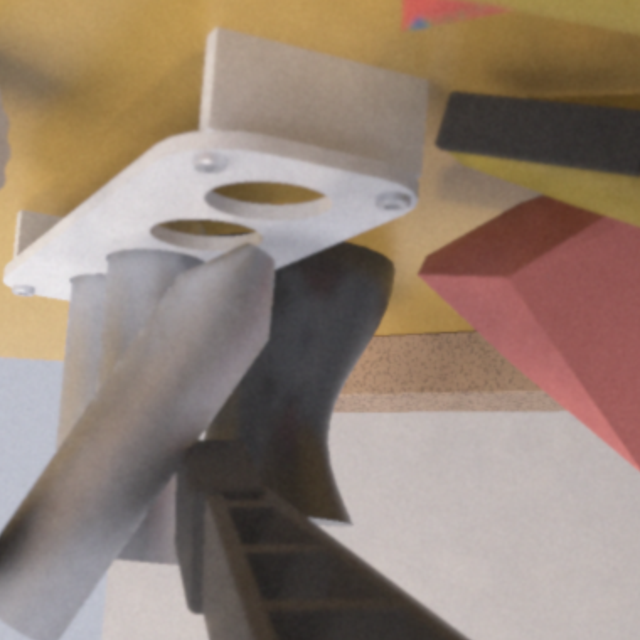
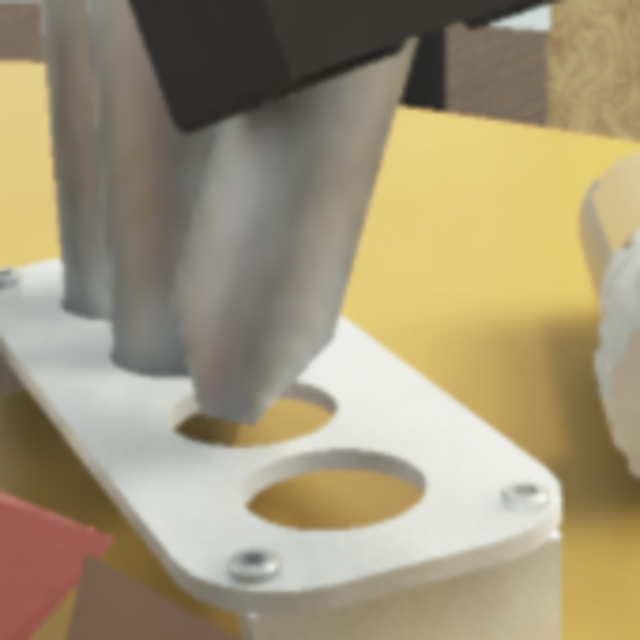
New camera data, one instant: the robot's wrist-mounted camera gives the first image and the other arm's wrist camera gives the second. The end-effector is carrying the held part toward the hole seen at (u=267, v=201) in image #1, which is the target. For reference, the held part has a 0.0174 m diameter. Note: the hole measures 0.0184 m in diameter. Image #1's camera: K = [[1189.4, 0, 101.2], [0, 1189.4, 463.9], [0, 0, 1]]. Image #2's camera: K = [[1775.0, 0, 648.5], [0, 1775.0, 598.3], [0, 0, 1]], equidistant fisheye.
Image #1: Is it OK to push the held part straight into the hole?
No. Tilt the held part's back end 30° right and 3° to the near side, pivoting on its tip. Move the held part 14.6 mm to the near side. Then guide it straight in.
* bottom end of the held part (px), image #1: (260, 252)
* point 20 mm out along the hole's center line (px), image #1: (255, 338)
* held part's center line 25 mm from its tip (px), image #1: (169, 384)
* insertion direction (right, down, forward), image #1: [0.09, -0.99, 0.08]
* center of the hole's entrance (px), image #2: (333, 488)
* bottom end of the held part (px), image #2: (225, 419)
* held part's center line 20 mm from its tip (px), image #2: (276, 229)
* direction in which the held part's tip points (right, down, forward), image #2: [-0.25, 0.97, 0.03]
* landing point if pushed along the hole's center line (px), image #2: (228, 451)
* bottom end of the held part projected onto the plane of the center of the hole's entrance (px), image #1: (262, 230)
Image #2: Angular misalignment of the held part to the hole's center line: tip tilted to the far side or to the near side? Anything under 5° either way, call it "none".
near side
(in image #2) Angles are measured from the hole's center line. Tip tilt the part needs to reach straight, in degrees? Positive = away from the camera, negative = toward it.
+25°
